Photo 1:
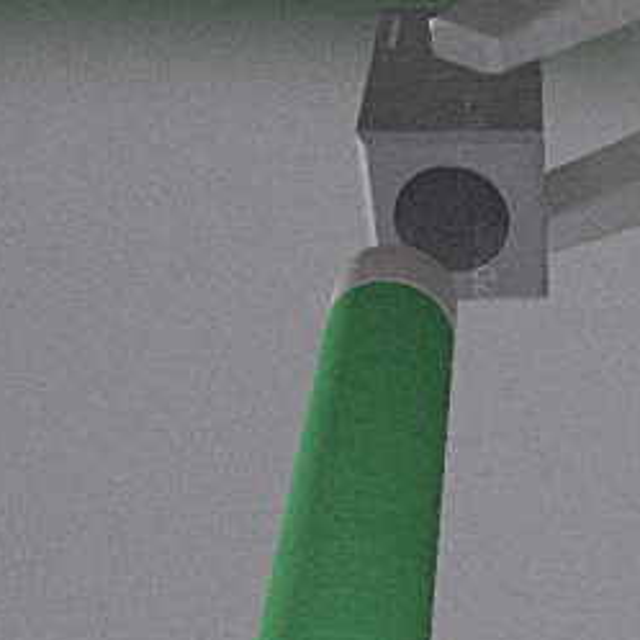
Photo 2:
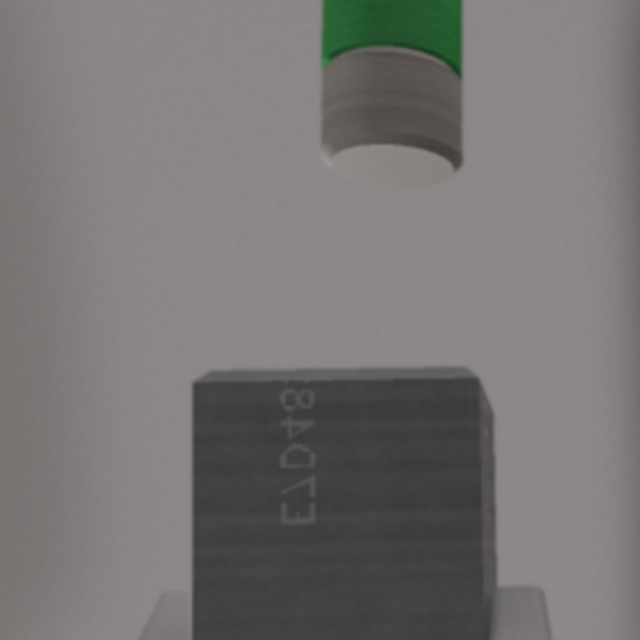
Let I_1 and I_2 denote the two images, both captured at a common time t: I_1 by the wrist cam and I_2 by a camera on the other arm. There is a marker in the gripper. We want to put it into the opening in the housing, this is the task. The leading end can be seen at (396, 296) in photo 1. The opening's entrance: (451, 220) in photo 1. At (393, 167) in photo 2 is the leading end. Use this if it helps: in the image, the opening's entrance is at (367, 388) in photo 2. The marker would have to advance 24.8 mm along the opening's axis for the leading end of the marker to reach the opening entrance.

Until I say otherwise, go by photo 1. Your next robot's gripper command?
Shift the marker 6 mm to the right and 1 mm further from the camera. Then push it straight in.
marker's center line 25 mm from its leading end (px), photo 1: (380, 405)
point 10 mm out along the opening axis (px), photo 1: (449, 254)
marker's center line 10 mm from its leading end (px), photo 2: (393, 77)
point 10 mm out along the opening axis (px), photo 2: (366, 290)
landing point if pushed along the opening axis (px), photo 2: (396, 395)
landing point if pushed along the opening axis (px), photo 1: (408, 207)
